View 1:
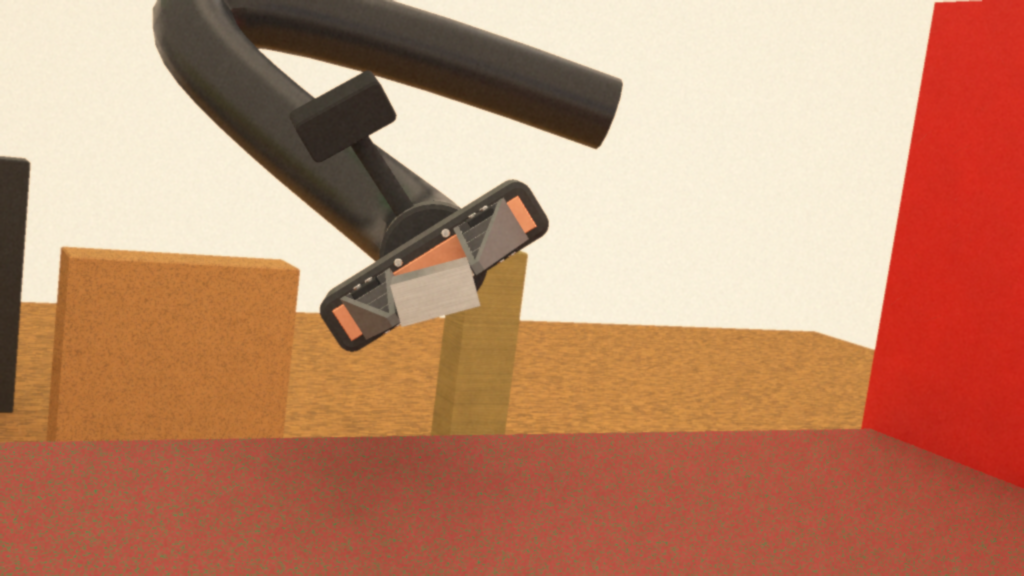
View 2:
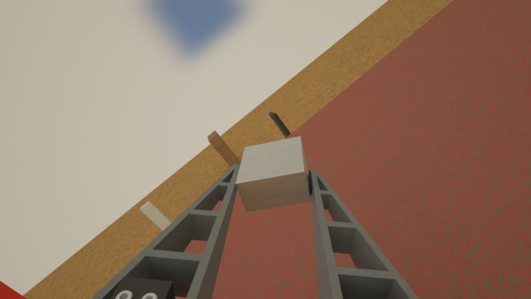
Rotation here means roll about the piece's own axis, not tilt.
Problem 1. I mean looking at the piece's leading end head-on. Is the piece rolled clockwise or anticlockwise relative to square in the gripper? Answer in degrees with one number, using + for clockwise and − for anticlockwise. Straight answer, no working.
17.1

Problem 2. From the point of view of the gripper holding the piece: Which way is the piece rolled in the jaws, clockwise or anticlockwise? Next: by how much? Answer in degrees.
anticlockwise, 17.1°

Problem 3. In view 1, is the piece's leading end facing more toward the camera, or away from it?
toward

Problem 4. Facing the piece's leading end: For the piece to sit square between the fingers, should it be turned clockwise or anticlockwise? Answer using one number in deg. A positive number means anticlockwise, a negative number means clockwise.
17.1

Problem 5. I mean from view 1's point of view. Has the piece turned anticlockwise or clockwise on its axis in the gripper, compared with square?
clockwise
